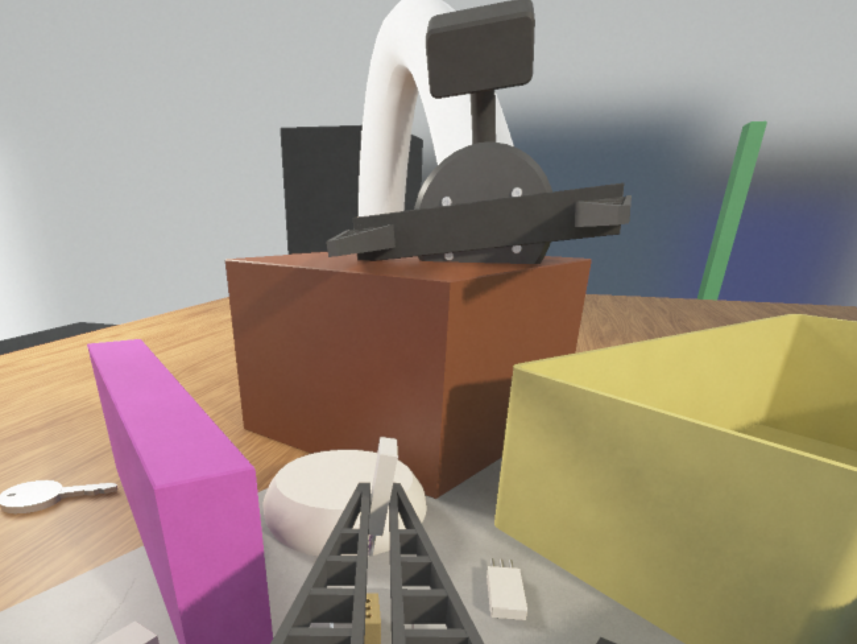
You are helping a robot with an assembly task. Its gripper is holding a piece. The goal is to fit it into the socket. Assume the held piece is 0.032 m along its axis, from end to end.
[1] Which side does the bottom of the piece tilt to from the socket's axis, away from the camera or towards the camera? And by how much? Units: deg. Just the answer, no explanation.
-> 0°
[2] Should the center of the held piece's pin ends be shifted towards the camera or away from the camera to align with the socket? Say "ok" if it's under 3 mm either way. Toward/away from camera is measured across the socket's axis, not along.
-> Towards
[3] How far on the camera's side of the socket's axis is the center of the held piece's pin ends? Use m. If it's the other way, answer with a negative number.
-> -0.0037
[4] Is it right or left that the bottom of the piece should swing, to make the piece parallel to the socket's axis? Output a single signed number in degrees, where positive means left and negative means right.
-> -9
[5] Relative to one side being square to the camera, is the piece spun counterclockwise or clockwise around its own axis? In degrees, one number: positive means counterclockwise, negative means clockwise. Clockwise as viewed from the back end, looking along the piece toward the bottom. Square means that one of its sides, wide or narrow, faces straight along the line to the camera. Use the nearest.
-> 4
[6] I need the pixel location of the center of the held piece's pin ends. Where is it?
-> (370, 548)
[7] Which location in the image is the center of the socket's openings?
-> (367, 607)
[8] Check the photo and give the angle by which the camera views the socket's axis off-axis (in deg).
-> 51°
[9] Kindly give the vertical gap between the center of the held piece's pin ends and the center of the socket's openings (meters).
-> 0.0186 m
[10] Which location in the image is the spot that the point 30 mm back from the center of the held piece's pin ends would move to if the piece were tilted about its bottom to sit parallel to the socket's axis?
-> (370, 450)
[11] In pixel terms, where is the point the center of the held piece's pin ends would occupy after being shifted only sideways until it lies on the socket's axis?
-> (367, 555)
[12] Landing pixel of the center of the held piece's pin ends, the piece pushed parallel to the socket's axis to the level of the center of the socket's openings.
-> (370, 599)
